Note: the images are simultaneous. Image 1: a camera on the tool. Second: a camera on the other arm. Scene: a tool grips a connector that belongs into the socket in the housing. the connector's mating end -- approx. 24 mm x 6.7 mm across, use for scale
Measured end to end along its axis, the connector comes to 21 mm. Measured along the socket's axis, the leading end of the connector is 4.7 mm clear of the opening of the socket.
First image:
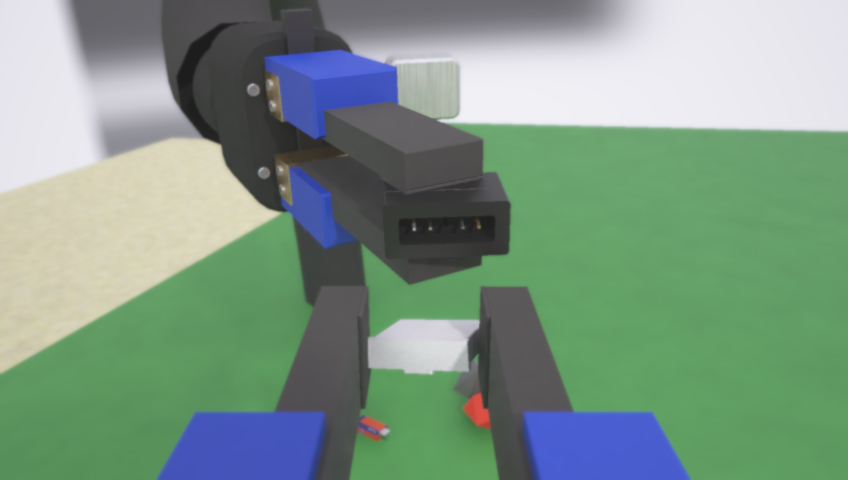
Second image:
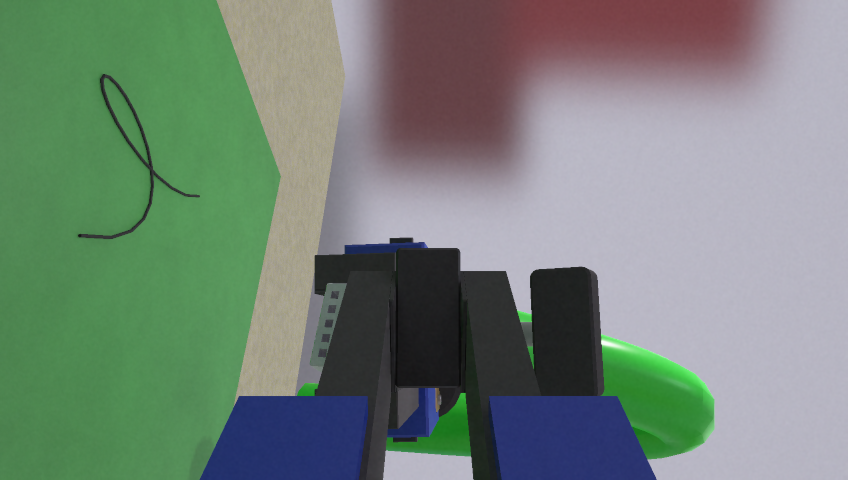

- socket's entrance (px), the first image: (447, 230)
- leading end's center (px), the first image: (442, 331)
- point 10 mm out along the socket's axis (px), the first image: (449, 246)
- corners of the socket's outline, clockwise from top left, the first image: (398, 218), (495, 215), (494, 242), (399, 245)
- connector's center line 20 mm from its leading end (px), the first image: (417, 353)
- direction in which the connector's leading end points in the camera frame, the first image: [0.32, -0.12, 0.94]
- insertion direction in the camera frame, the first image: [-0.04, -0.40, 0.92]
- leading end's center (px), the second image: (328, 323)
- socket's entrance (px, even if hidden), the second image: (428, 316)
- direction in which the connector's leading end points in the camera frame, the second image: [-0.27, -0.45, -0.85]
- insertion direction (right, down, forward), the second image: [0.00, -0.12, -0.99]
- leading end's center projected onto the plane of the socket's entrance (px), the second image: (326, 323)
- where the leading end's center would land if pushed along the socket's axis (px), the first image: (441, 322)
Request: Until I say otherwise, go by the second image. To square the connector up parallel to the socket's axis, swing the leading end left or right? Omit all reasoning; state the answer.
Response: right
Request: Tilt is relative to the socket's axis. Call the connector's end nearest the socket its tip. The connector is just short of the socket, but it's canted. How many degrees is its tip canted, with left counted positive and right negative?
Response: +16°
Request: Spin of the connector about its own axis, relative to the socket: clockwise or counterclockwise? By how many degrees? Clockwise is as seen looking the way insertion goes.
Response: counterclockwise, 5°
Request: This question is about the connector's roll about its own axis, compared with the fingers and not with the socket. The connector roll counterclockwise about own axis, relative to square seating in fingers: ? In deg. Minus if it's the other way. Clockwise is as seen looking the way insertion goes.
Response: +4
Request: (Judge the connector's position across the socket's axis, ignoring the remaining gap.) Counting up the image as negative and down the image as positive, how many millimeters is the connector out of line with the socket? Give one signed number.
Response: +2 mm
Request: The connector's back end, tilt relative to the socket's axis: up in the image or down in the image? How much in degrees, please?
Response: down, 20°
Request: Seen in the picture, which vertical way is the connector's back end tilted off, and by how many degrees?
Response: Down, 20°
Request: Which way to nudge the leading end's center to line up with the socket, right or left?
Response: right
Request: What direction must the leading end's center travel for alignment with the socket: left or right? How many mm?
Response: right, 27 mm
